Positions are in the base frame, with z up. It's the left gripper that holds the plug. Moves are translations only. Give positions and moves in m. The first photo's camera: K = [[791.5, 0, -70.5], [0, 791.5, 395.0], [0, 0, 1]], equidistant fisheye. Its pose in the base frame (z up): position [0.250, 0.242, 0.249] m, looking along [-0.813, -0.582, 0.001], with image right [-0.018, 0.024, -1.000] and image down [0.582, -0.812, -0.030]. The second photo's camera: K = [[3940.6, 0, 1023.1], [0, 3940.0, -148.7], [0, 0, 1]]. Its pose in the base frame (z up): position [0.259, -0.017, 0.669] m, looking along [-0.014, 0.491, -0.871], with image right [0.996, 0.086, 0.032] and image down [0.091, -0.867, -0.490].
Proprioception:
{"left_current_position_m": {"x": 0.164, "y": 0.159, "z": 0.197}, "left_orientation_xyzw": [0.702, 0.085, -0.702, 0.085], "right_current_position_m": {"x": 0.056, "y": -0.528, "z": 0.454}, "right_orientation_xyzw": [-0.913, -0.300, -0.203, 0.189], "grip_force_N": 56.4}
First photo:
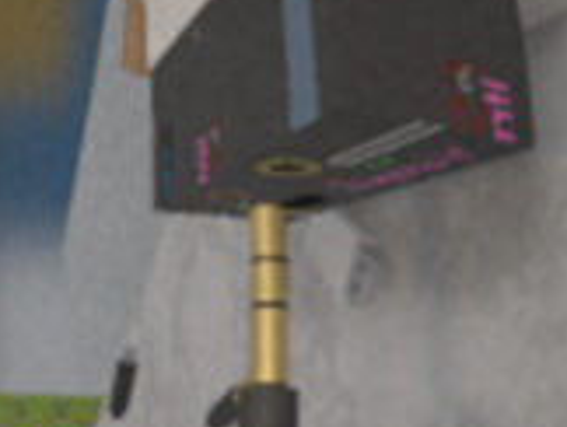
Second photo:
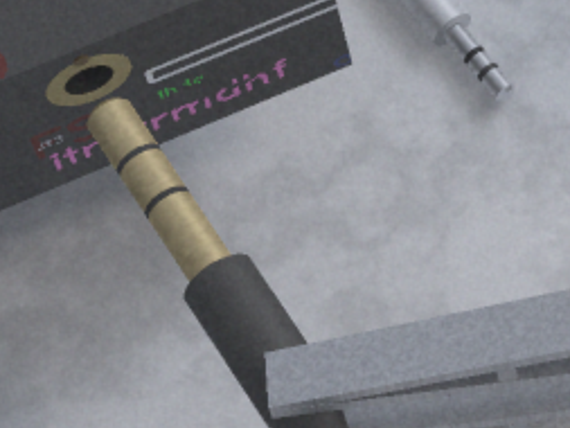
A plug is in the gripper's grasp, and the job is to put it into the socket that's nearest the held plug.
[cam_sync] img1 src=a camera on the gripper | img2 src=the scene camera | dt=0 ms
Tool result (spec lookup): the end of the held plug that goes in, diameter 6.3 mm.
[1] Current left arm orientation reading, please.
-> [0.702, 0.085, -0.702, 0.085]

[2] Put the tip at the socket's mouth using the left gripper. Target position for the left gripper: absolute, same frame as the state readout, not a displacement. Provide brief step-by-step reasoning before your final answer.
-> Now at {"x": 0.164, "y": 0.159, "z": 0.197}
Move by {"x": -0.004, "y": 0.006, "z": -0.004}
x: 0.164 - 0.004 = 0.160
y: 0.159 + 0.006 = 0.165
z: 0.197 - 0.004 = 0.193
Answer: {"x": 0.160, "y": 0.165, "z": 0.193}
